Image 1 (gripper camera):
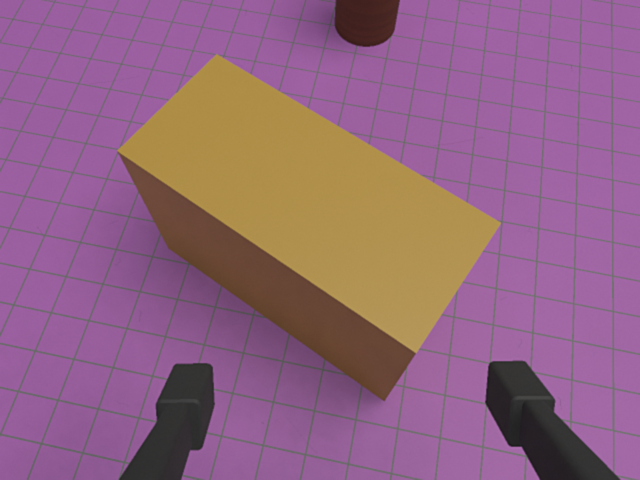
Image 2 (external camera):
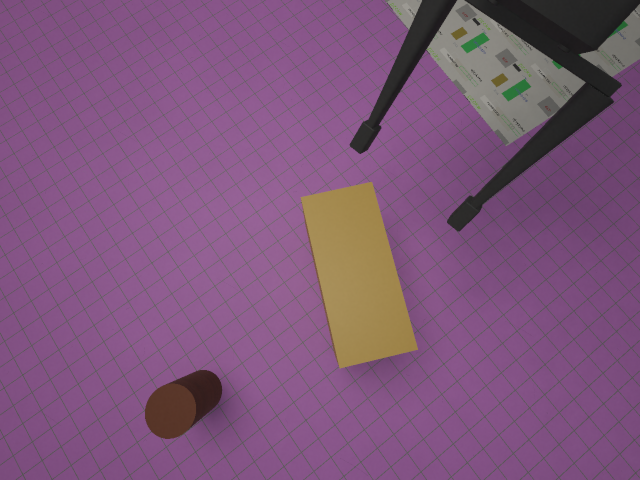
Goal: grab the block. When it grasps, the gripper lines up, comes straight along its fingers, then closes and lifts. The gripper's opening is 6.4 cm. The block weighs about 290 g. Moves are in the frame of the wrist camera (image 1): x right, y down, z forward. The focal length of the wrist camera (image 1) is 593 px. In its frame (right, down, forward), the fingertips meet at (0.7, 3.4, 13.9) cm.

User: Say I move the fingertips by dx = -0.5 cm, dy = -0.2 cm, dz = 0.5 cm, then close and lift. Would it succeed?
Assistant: No

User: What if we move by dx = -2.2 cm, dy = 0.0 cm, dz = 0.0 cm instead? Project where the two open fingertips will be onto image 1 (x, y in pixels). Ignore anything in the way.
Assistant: (120, 385) and (392, 383)

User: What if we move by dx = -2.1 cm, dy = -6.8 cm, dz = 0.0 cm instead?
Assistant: (124, 95) and (396, 96)

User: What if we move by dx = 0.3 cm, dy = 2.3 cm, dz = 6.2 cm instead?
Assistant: (256, 408) and (444, 407)

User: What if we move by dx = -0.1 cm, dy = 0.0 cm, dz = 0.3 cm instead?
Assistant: (214, 382) and (480, 380)

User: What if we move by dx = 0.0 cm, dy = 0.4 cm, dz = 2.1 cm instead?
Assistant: (227, 381) and (464, 379)

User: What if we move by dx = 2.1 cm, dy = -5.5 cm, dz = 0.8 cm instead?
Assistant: (304, 157) and (560, 157)

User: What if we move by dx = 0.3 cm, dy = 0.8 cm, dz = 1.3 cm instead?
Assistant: (236, 404) and (485, 402)

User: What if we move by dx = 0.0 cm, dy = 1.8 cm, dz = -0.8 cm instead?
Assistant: (207, 477) and (496, 474)
